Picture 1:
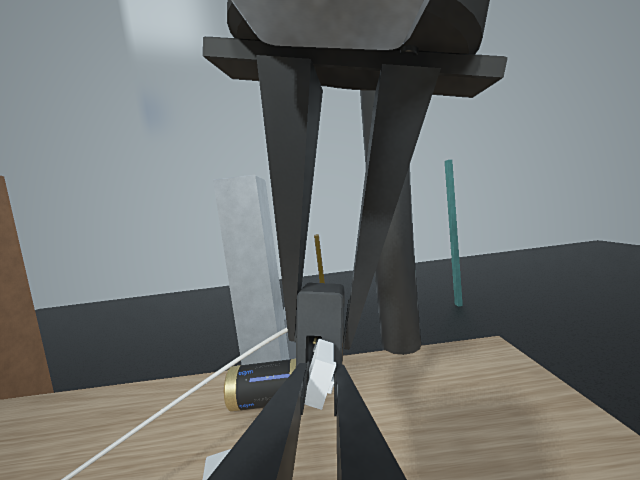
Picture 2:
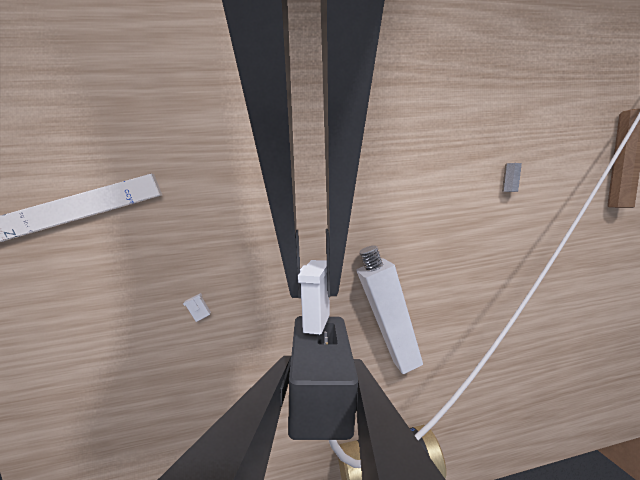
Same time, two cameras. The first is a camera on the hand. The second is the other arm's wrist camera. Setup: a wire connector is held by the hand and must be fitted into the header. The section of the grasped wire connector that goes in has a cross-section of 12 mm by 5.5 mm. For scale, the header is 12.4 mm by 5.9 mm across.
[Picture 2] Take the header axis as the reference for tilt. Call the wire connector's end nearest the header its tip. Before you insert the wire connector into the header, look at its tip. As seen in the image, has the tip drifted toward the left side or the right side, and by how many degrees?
The right side, 4 degrees
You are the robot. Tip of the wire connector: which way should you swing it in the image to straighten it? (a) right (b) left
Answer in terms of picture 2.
b
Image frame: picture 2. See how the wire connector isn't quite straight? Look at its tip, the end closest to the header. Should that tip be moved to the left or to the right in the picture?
Left
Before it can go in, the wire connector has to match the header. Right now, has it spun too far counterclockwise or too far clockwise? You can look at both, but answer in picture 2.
clockwise
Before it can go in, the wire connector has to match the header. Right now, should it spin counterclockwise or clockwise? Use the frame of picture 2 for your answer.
counterclockwise
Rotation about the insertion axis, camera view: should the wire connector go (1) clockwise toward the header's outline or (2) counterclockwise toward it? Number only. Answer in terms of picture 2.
2
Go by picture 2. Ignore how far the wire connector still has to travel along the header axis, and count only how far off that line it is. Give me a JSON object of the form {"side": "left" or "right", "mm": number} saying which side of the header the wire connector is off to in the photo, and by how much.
{"side": "left", "mm": 3.0}
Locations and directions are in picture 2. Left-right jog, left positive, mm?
-3.0 mm
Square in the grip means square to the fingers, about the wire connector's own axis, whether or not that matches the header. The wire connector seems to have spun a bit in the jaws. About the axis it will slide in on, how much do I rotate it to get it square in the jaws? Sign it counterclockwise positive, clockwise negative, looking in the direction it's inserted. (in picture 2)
16°
